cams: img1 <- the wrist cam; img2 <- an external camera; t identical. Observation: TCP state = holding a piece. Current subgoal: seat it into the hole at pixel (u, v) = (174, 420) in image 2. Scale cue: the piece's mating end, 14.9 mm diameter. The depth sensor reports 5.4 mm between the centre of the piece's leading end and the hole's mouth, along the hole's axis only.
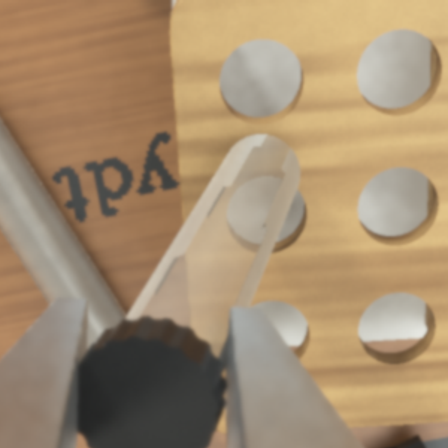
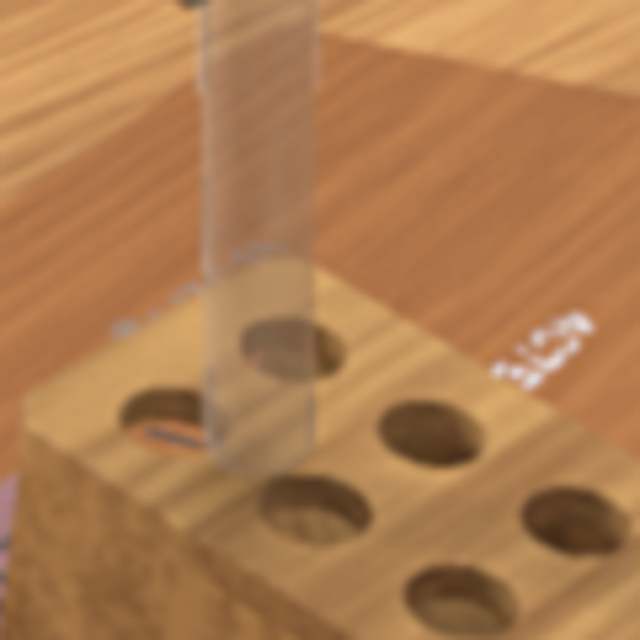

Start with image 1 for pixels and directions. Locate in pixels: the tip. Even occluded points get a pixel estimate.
(262,171)
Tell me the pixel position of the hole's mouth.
(261,82)
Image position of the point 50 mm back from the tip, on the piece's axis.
(219,255)
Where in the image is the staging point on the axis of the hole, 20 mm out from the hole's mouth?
(267,106)
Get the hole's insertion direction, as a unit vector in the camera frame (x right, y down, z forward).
[0.01, -0.46, 0.89]
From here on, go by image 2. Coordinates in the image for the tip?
(260,445)
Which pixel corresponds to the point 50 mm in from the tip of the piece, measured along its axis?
(259,178)
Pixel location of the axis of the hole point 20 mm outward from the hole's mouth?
(191,307)
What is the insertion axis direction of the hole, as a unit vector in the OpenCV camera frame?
[-0.16, 0.85, 0.51]
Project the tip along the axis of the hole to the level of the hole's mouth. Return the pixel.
(255,475)
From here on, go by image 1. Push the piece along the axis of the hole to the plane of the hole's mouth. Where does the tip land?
(261,164)
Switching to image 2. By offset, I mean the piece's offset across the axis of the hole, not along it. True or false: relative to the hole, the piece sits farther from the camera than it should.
False
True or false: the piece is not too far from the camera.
True
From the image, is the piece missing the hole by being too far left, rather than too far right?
No
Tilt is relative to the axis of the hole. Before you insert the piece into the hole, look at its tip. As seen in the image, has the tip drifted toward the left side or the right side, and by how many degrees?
The right side, 7 degrees
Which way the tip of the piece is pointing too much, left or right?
It points too much to the right.
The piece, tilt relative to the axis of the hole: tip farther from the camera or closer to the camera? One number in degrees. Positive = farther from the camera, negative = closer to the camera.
8
